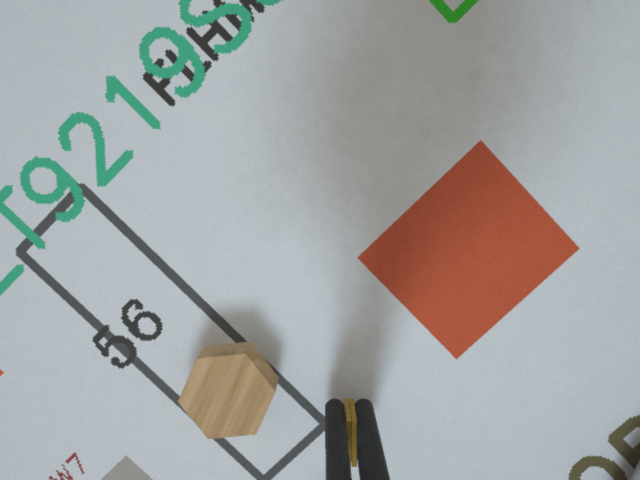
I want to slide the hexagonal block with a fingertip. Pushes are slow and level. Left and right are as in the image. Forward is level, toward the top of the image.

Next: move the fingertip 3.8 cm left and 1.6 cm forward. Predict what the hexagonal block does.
It slides, and turns counterclockwise by about 30° (seen from above).

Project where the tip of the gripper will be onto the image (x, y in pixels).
(249, 378)

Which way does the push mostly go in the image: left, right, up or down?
left

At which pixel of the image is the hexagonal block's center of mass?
(230, 389)

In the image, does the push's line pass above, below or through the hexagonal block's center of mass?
Above it
